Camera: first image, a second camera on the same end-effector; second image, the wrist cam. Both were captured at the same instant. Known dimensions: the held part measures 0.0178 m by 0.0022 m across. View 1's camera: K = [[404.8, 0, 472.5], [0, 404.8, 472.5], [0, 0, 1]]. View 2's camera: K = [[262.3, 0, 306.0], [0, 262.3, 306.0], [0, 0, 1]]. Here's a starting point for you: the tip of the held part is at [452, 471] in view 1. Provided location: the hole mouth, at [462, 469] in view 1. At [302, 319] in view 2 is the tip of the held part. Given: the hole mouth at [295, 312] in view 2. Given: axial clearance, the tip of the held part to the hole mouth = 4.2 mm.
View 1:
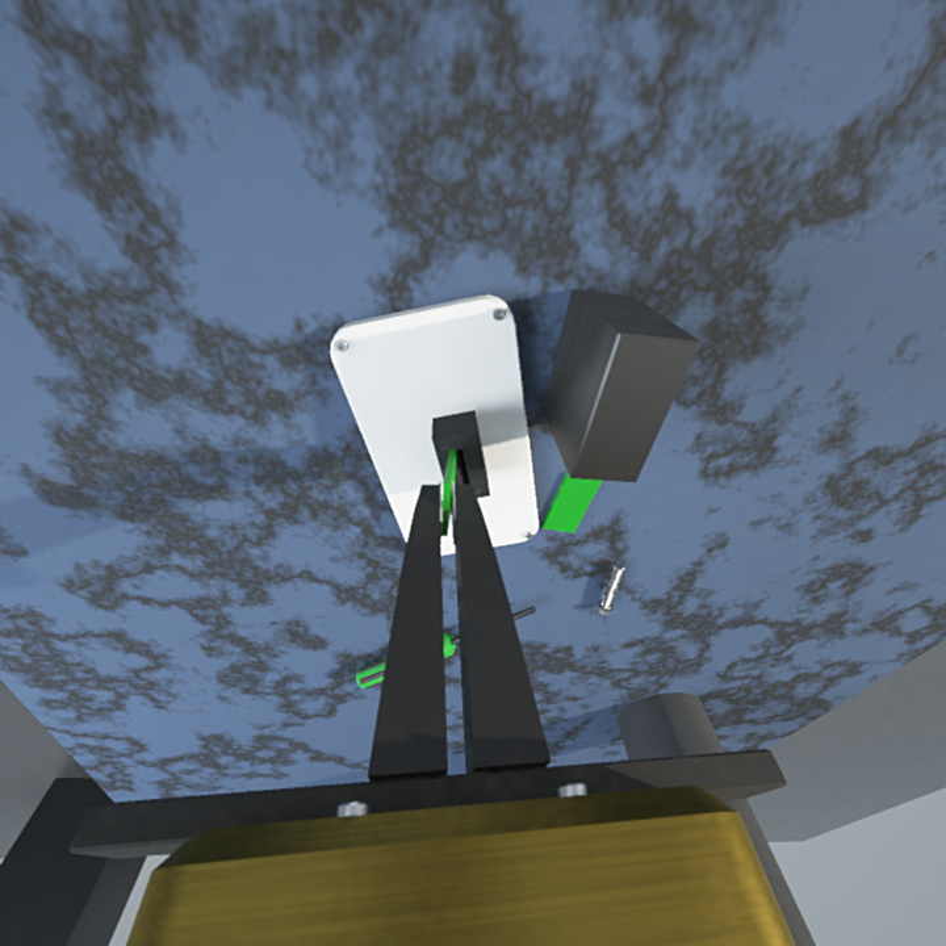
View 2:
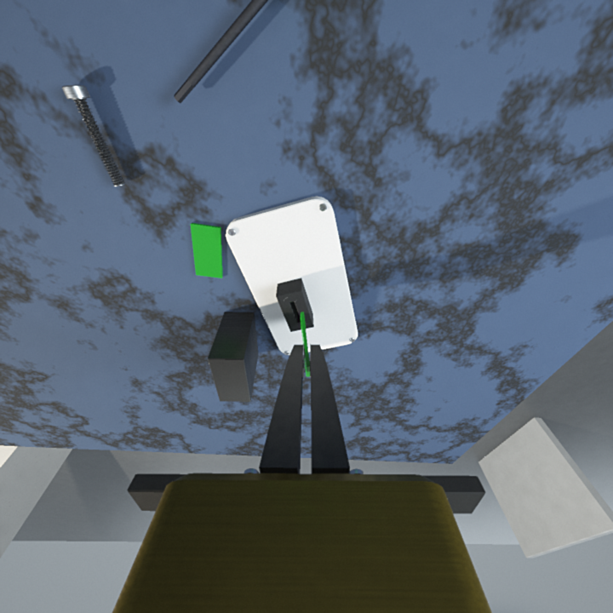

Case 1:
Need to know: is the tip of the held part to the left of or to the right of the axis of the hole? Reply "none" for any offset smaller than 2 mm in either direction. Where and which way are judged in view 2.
right
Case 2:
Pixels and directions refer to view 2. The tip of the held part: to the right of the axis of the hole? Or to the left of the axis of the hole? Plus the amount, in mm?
right, 4 mm
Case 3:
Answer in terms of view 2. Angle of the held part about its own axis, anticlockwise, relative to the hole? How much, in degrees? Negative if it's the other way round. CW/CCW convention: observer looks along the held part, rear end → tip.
-14
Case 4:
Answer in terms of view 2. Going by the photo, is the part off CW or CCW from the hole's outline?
It's off 14° CW.
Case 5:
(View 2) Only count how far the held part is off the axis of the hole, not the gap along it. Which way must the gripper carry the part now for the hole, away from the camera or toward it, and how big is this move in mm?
Toward the camera, 2 mm.
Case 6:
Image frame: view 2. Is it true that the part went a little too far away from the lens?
Yes
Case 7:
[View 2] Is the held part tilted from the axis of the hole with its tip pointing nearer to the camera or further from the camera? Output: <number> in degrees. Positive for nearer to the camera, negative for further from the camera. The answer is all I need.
18
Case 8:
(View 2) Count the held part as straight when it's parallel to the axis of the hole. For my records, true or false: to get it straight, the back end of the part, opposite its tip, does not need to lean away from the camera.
True
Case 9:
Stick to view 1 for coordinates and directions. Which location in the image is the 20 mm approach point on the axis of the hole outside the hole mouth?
[464, 502]
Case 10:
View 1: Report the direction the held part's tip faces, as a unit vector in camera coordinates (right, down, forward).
[0.01, -0.32, 0.95]
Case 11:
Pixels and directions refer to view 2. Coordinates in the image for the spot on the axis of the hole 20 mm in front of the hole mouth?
[295, 333]
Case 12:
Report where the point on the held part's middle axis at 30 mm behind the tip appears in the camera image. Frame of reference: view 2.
[306, 360]
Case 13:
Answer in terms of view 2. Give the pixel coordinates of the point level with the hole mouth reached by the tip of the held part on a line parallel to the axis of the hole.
[302, 315]
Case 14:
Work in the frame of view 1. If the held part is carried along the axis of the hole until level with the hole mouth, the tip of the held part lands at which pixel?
[452, 464]
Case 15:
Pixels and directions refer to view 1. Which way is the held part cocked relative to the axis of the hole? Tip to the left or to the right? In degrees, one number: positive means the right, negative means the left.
3
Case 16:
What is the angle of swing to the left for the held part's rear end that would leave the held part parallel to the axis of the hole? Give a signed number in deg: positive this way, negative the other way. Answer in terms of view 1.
-3
